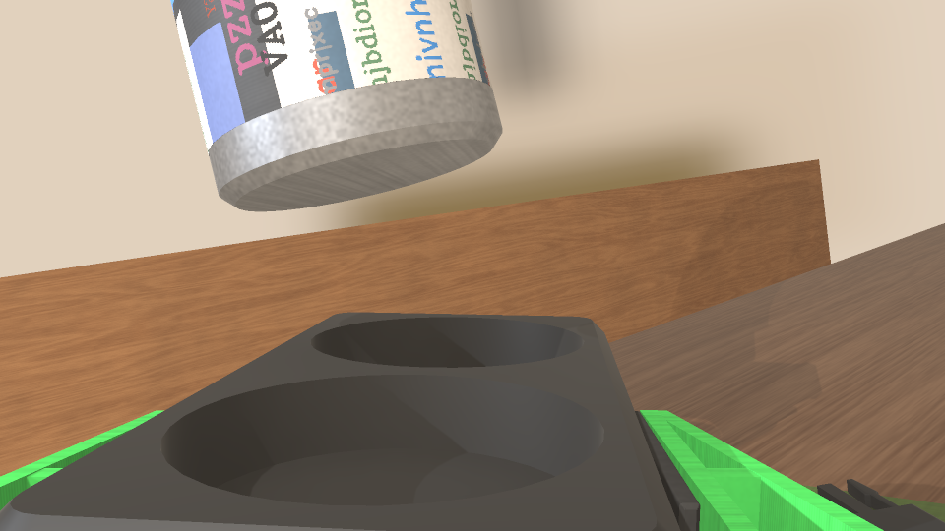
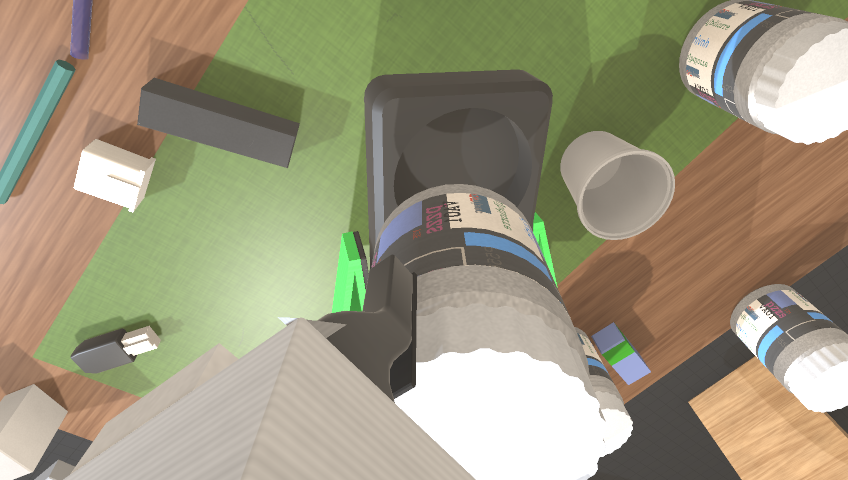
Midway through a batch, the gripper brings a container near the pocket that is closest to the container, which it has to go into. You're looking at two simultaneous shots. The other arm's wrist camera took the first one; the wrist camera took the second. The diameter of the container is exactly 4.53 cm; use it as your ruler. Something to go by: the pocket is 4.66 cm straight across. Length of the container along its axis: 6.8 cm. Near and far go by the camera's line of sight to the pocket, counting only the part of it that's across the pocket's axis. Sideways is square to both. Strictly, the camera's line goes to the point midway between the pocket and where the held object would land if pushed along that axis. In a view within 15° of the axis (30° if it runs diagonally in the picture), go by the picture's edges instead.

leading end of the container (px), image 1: (367, 178)
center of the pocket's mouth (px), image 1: (448, 338)
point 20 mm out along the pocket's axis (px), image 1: (448, 222)
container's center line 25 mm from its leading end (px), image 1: (329, 26)
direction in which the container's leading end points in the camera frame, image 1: [0.24, 0.97, -0.02]
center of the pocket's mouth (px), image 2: (464, 179)
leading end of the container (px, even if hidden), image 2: (454, 256)
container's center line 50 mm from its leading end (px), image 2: (469, 378)
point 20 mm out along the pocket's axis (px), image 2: (487, 208)
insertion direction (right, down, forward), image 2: [-0.27, -0.52, 0.81]
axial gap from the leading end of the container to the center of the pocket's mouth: 27.3 mm
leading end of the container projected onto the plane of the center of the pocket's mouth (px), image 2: (429, 211)
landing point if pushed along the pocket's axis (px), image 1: (368, 347)
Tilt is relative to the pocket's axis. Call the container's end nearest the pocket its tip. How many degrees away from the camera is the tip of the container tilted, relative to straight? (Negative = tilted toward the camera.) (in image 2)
12.3°
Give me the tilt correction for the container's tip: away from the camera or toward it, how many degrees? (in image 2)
Toward the camera, 12.3°
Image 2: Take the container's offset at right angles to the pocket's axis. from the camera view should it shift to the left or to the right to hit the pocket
to the right
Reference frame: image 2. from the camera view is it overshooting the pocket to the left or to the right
to the left
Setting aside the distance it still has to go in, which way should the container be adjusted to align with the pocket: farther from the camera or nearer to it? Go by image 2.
Nearer
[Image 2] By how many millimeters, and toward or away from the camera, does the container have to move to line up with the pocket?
2.4 mm toward the camera.
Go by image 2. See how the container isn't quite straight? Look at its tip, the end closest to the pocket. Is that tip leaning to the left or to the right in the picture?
Right
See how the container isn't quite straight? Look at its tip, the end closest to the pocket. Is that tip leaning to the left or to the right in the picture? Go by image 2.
Right
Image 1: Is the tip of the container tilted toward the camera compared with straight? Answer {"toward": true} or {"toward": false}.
{"toward": true}
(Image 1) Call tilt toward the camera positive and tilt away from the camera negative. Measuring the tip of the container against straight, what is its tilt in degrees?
+7.6°
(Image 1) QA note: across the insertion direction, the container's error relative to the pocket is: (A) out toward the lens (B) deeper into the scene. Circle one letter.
A
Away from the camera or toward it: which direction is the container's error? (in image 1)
Toward the camera.
